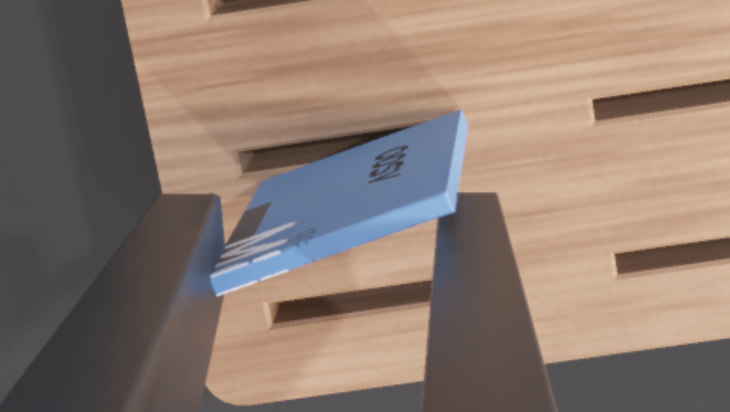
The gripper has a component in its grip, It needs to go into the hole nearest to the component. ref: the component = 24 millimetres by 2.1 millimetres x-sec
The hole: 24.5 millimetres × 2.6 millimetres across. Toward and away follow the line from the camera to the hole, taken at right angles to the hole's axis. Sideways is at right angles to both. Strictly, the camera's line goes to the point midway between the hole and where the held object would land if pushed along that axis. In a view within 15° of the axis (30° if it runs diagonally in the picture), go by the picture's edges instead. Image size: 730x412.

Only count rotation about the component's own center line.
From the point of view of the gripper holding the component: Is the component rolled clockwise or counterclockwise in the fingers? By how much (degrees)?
20° counterclockwise

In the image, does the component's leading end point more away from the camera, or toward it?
Away

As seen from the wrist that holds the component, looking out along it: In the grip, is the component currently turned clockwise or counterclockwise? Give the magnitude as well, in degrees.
20° counterclockwise

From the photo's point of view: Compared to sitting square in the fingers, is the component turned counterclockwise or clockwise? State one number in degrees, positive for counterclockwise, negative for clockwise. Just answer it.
+20

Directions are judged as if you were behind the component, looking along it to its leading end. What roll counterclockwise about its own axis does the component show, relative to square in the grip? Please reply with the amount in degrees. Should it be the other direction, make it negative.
+20
